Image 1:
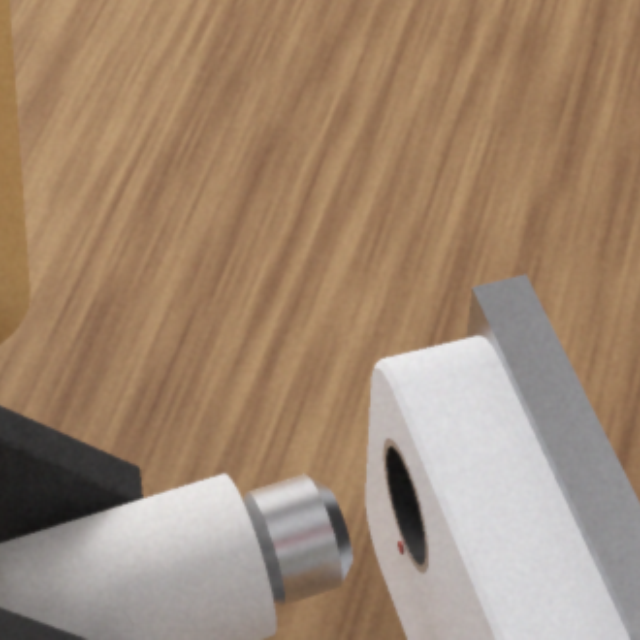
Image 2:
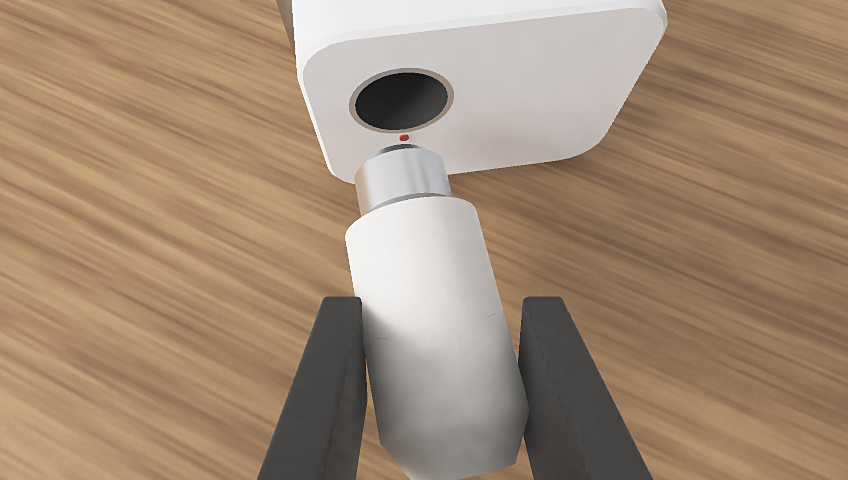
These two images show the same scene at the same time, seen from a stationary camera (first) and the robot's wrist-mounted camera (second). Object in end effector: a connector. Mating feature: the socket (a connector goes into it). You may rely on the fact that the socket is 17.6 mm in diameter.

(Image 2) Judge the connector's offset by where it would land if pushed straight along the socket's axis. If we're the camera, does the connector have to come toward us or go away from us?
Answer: toward us
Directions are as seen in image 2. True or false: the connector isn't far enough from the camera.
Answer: False
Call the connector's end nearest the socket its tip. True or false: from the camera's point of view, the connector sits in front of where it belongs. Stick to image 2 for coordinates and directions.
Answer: False
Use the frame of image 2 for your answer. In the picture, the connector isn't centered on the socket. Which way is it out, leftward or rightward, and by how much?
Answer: Leftward, 2.5 mm
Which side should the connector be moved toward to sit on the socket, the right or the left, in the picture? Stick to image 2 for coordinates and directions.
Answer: right
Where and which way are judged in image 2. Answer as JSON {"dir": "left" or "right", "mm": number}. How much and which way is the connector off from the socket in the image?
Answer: {"dir": "left", "mm": 2.5}
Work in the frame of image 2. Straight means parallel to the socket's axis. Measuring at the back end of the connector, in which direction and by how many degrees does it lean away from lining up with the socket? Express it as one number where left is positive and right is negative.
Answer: -4°
